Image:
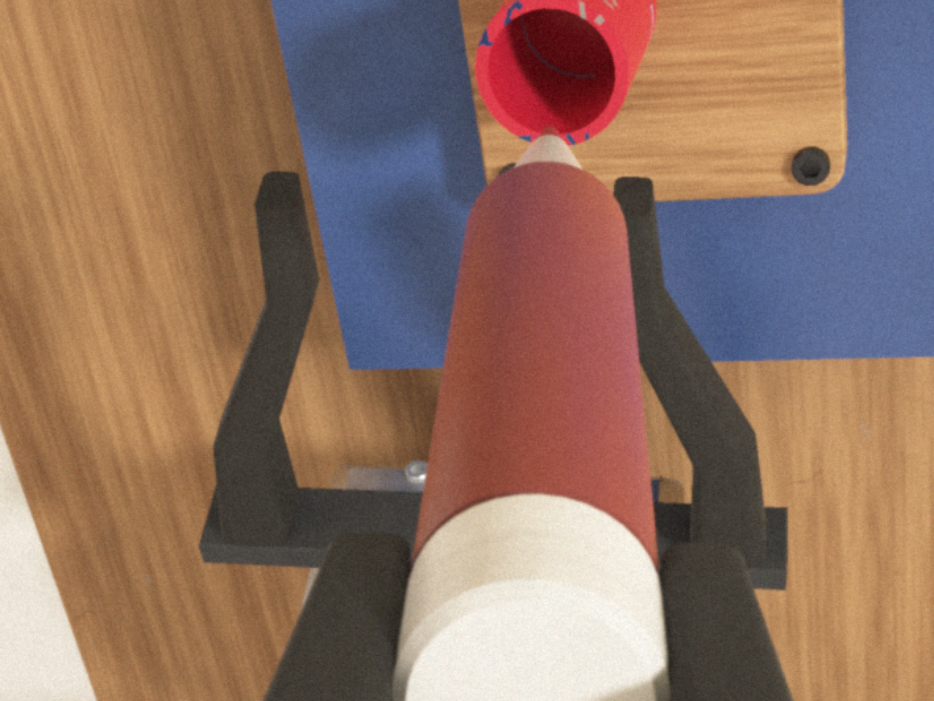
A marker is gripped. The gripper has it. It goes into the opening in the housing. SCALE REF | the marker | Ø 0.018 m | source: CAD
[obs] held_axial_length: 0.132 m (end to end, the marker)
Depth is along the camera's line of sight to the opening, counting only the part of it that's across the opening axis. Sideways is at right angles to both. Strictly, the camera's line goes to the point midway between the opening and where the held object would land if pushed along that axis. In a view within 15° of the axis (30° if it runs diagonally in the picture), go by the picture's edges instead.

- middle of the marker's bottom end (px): [549, 132]
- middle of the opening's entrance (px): [551, 72]
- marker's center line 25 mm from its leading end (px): [547, 190]
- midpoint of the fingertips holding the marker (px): [534, 592]
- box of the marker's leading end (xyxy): [542, 125, 556, 138]
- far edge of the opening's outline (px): [523, 126]
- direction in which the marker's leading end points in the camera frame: [0.05, -0.48, 0.88]
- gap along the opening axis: 26.4 mm
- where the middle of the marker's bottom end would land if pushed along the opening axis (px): [583, 64]
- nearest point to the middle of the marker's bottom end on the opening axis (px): [514, 140]
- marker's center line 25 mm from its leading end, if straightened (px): [510, 208]
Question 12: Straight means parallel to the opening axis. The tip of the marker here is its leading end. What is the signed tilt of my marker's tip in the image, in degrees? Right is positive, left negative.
-7°
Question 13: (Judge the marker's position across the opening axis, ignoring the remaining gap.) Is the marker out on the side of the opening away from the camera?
No
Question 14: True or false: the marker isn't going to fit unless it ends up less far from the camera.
False
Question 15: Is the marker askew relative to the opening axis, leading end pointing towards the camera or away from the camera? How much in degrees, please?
10° away
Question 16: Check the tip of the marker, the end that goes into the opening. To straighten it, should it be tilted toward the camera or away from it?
Toward the camera
